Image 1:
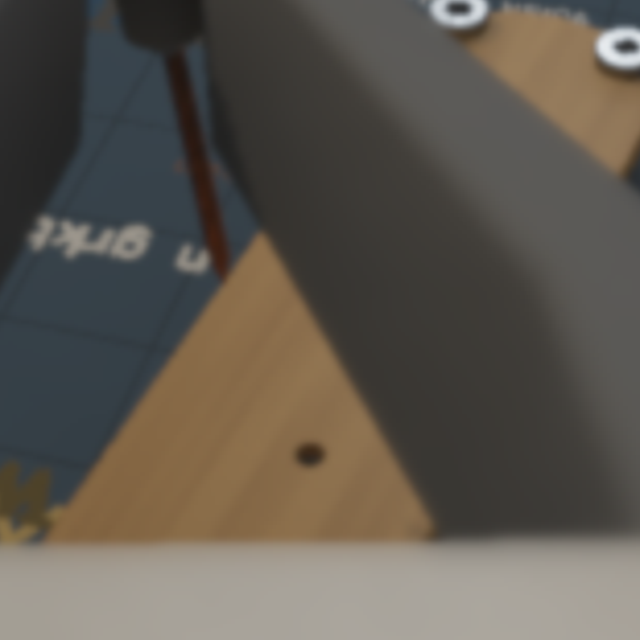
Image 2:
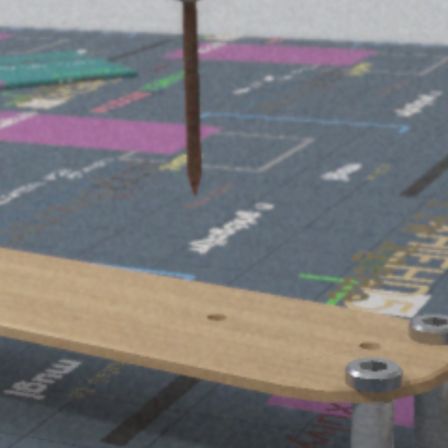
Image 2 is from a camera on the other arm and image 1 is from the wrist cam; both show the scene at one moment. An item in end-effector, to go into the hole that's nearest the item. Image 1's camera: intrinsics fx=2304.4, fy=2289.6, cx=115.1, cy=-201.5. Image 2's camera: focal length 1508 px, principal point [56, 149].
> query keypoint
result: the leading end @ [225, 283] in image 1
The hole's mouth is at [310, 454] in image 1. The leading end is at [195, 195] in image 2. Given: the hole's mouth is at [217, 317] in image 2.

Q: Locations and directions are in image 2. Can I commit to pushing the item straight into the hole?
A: No. Tilt the item's upper end 5.5 degrees further from the camera, pivoting on its leading end. Shift the item 2.8 mm to the right and 6.0 mm further from the camera. Then push it straight in.
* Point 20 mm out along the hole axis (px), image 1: [297, 286]
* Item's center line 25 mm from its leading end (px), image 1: [173, 50]
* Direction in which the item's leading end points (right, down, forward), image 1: [0.19, 0.85, 0.49]
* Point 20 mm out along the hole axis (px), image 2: [216, 173]
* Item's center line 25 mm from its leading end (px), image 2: [189, 5]
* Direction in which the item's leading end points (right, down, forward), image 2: [0.06, 0.95, 0.30]
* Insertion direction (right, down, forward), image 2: [0.03, 0.98, 0.21]
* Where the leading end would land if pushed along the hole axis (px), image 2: [196, 331]
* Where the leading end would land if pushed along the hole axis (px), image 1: [239, 436]
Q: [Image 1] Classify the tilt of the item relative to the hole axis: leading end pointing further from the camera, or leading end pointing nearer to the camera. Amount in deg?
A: Nearer, 1.0 degrees
